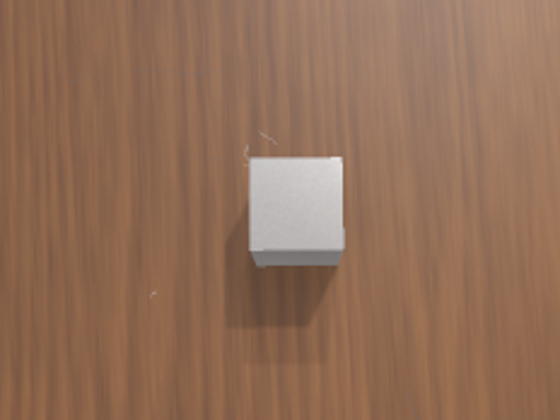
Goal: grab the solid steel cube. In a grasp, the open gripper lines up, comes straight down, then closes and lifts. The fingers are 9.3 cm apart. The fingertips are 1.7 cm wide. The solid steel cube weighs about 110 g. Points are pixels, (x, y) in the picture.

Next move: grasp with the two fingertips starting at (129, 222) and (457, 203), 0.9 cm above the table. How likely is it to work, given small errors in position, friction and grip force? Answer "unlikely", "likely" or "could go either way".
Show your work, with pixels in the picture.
Way in: clear.
The fingers overlap it by 1.5 cm from their tips.
Width at the pads: 2.4 cm
Once gripped, the pads press on it head-on.
Weight: about 110 g
Center of mass: (296, 215), 0.2 cm horizontally from the middle of where it's gripped
The pads can hold that.
Answer: likely
